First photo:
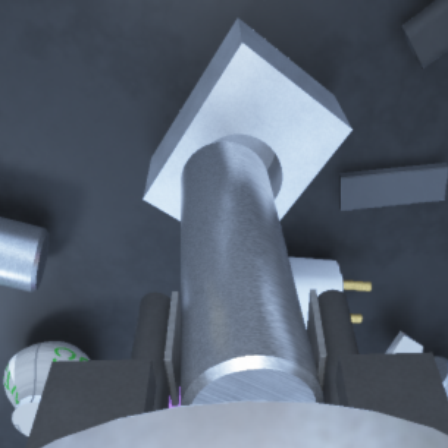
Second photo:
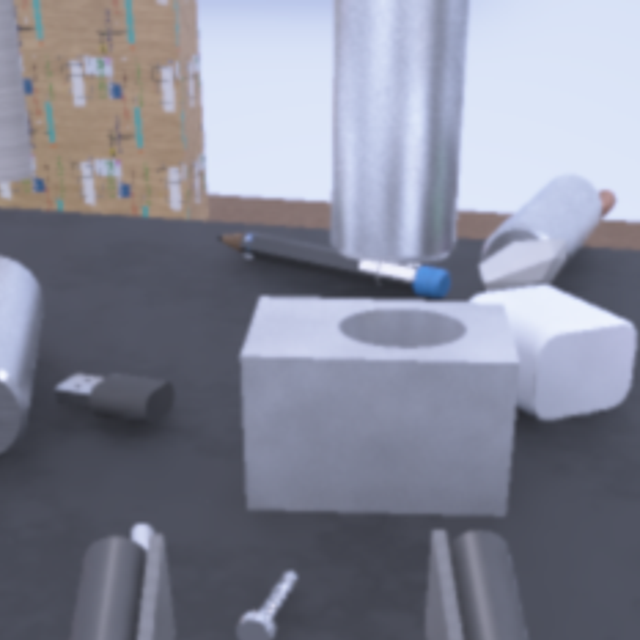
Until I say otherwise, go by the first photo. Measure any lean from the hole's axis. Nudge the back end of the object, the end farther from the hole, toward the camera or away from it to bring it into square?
Toward the camera
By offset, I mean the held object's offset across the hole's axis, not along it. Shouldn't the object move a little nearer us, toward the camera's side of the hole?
No
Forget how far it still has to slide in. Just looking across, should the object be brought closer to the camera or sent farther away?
farther away
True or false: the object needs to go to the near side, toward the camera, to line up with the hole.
False
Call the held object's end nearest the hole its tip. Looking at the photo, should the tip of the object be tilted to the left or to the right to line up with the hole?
To the right.
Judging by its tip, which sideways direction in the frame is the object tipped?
Left
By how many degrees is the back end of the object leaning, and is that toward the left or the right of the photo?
2°, toward the right.
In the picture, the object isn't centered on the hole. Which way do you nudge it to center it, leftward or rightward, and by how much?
Rightward, 4.9 mm
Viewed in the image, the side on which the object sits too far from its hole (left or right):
Left
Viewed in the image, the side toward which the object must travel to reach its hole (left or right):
Right
